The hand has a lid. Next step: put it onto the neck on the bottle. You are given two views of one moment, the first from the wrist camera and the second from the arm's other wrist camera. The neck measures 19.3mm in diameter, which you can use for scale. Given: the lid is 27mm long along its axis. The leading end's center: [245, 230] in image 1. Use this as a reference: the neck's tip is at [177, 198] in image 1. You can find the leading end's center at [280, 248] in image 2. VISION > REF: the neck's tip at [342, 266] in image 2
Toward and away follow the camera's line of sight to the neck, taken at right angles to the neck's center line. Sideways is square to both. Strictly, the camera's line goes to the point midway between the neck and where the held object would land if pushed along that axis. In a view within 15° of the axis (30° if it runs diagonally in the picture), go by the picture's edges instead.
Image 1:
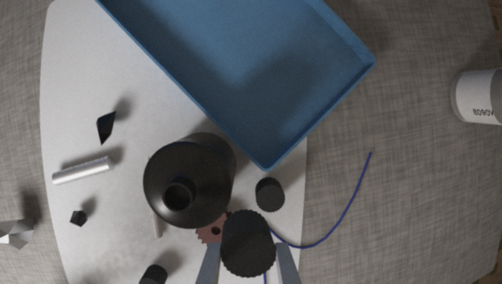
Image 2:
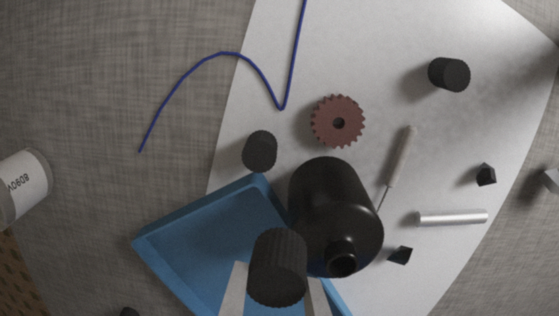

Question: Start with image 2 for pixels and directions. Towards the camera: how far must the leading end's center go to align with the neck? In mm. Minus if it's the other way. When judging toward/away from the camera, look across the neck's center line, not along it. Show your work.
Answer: Image 2: leading end at [280, 248], neck at [342, 266]
Image 1: leading end at [245, 230], neck at [177, 198]
Let g be the gap along the axis, d the offset away from image 2's camera, and s the offset to the right in image 2
s ≈ -30.9 mm
In image 2 it looks -15.0 mm out along the axis: 0.68 g + 0.72 d + 0.1 s = -15.0
In image 1 it looks 39.7 mm across the axis (right is positive): -0.9 d - 0.43 s = 39.7
Solving: g = 13.6 mm, d = -29.3 mm
Answer: -29.3
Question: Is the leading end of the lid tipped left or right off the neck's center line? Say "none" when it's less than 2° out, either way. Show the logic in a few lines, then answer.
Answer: Leading end at [280, 248]
20 mm back along its center line: [276, 276]
If it were straight, that would be at [279, 277]
The difference has a component of 2.8 px left
At about 2.34 px/mm, that's 2.8 / 2.34 = 1.2 mm
Its back end leans asin(1.2 / 20) = 3° that way, so its leading end points right
Answer: Right
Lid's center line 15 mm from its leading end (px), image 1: [247, 243]
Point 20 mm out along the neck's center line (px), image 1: [167, 210]
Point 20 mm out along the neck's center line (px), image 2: [348, 291]
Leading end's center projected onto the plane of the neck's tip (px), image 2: [281, 233]
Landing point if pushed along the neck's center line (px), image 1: [245, 220]
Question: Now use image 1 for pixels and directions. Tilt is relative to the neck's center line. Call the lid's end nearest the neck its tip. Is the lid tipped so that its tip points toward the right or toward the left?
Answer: Its tip points toward the left.
